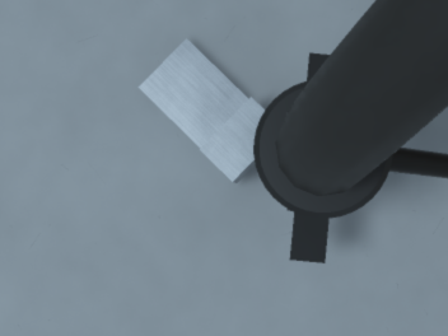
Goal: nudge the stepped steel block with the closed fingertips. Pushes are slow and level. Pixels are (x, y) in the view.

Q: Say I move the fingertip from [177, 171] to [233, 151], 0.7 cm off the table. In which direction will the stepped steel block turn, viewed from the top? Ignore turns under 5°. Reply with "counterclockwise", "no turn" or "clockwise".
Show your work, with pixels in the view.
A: In the view, it goes mostly right.
The center of mass is at [228, 126].
The push's line passes below the center of mass.
Pushing right, below the center of mass, turns it counterclockwise.
Answer: counterclockwise
